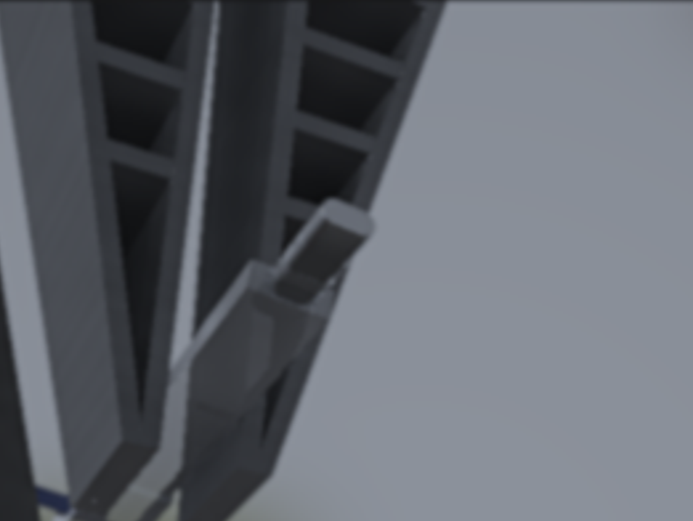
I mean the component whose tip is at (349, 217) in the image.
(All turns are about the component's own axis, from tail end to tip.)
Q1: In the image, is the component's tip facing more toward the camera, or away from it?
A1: toward

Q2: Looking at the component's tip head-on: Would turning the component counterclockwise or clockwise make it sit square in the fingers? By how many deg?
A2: counterclockwise, 6°
